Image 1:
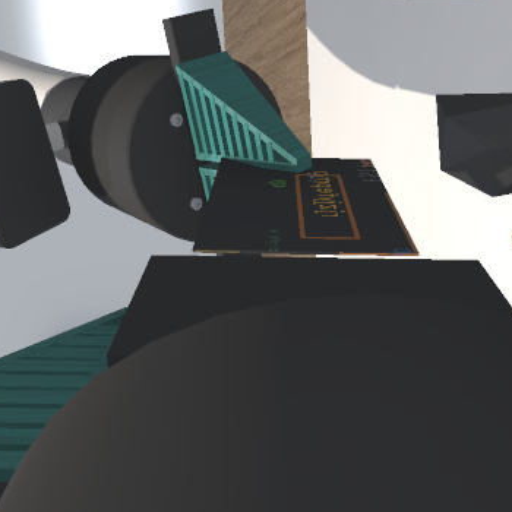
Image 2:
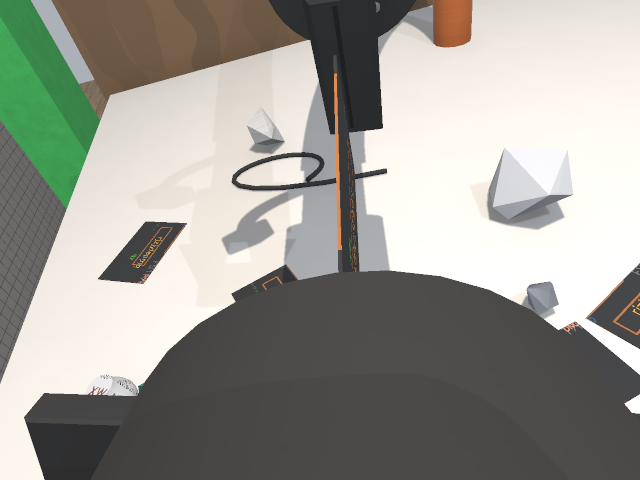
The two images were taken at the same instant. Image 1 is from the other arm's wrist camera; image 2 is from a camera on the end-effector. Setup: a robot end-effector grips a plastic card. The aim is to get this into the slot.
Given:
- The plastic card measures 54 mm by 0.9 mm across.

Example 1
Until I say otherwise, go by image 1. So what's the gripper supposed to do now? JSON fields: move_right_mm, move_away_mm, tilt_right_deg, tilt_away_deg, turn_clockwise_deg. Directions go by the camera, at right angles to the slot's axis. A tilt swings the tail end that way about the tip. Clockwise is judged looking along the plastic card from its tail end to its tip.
{"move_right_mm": -0.2, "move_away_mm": 0.2, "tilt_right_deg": 0, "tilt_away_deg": 0, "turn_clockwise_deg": 0}
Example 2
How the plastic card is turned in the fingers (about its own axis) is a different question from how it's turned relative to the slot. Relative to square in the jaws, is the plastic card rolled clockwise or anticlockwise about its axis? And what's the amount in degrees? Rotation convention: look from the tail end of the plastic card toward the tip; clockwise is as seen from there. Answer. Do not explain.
10° anticlockwise
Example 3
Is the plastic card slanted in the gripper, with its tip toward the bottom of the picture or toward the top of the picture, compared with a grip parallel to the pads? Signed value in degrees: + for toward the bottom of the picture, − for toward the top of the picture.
-2
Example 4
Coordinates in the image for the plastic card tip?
(305, 253)
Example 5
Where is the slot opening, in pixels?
(309, 298)
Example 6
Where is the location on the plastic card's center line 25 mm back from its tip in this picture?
(301, 216)
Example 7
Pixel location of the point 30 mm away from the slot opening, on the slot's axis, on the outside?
(303, 241)
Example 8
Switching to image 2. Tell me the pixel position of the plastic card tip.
(345, 121)
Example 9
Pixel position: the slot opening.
(344, 76)
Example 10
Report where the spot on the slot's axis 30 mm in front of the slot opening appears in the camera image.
(346, 136)
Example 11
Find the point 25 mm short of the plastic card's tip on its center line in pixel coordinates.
(347, 179)
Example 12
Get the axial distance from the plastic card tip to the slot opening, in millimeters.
22.6
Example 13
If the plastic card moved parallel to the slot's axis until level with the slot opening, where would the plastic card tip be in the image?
(344, 76)
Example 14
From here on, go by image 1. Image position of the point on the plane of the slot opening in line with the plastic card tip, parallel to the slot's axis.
(310, 297)
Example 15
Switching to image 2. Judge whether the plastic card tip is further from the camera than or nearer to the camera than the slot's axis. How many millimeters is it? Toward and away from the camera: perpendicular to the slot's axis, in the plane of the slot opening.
0.2 mm further
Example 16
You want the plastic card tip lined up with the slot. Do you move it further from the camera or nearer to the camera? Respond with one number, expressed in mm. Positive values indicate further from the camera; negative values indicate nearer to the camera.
-0.2
